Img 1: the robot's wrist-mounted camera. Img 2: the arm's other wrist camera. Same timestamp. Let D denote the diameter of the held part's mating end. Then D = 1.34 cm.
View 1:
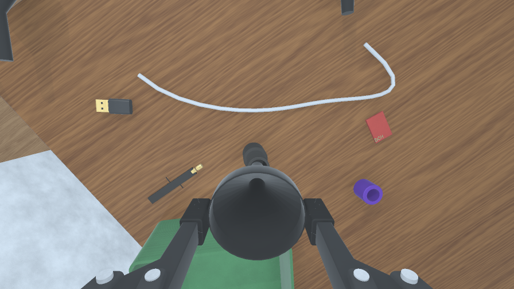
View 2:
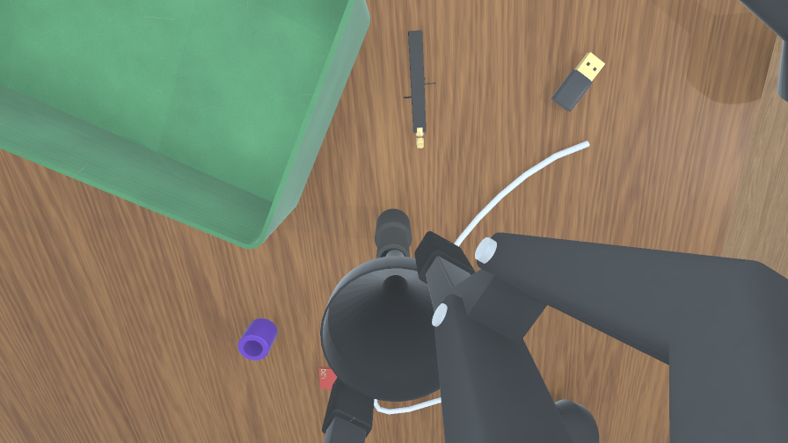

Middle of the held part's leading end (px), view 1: [257, 167]
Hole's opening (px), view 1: [258, 167]
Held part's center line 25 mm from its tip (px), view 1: [257, 178]
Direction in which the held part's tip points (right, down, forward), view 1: [0.00, -0.23, 0.97]
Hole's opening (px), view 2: [393, 260]
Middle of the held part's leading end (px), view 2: [395, 258]
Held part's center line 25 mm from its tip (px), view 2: [395, 276]
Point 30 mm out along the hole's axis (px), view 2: [392, 287]
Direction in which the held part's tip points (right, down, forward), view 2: [0.00, -0.23, 0.97]
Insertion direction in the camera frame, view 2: [0.00, -0.33, 0.94]
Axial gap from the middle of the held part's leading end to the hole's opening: 0.7 mm
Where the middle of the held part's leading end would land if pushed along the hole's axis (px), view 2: [395, 258]
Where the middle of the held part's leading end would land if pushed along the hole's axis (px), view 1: [256, 167]

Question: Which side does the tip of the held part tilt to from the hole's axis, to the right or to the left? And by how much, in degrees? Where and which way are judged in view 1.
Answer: 5.8° right

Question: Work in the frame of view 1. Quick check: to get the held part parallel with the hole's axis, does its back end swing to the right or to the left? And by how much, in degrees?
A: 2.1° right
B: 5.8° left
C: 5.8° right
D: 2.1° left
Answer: C

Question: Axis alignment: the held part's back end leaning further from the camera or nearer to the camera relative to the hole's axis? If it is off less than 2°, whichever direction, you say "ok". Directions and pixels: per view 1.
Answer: ok

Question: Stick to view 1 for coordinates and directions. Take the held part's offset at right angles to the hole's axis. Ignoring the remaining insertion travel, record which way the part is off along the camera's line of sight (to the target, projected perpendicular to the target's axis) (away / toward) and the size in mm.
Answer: Toward, 0.9 mm

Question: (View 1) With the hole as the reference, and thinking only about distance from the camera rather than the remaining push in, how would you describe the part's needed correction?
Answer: Further from the camera
